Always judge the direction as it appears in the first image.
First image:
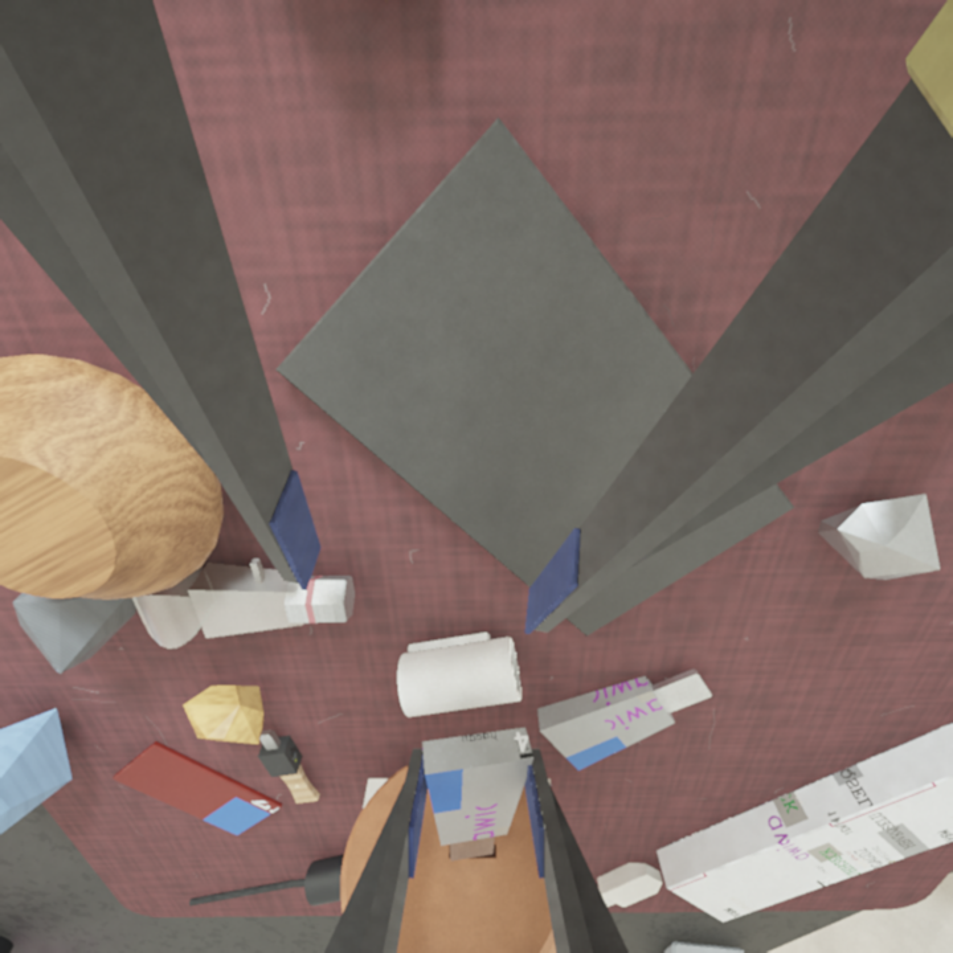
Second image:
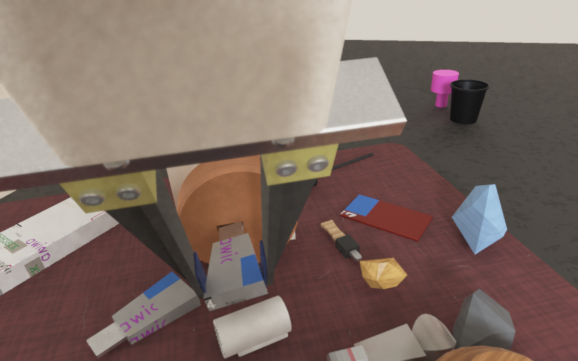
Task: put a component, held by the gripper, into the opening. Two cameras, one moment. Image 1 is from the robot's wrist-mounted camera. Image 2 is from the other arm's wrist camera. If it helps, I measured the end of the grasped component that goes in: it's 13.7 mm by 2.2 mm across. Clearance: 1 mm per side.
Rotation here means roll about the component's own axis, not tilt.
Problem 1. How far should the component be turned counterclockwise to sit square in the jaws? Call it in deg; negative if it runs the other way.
-9.6
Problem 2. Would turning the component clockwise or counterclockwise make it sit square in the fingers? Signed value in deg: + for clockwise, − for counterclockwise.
9.6
